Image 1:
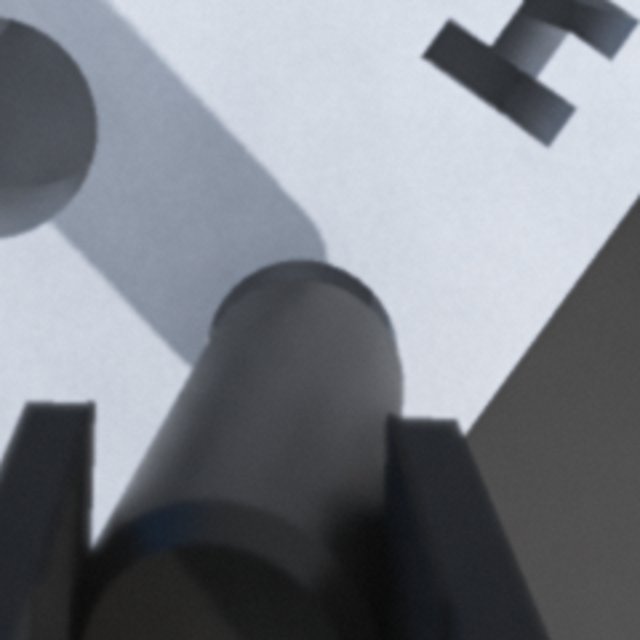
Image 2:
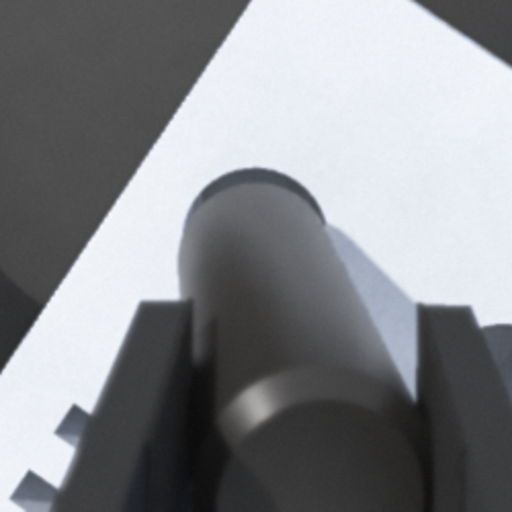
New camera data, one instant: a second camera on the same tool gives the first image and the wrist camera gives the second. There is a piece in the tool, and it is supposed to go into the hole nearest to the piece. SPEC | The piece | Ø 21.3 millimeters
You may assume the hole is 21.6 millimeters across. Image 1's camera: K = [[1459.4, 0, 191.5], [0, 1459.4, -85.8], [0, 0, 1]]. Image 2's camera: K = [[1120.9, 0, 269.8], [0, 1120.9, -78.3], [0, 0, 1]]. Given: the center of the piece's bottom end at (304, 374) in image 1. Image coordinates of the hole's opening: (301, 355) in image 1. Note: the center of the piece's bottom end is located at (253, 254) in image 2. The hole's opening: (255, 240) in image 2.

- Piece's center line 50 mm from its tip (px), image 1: (242, 579)
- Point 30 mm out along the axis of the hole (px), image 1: (315, 457)
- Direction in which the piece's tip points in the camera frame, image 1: [0.17, 0.01, 0.99]
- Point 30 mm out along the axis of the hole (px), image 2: (243, 314)
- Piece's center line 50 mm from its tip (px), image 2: (298, 421)
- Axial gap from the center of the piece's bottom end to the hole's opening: 6.6 mm
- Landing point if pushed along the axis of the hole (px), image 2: (255, 241)
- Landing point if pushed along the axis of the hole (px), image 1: (301, 355)
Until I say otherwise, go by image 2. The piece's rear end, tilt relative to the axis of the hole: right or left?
Right
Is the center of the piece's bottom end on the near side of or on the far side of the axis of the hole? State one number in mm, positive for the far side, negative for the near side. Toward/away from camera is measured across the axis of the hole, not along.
0.0
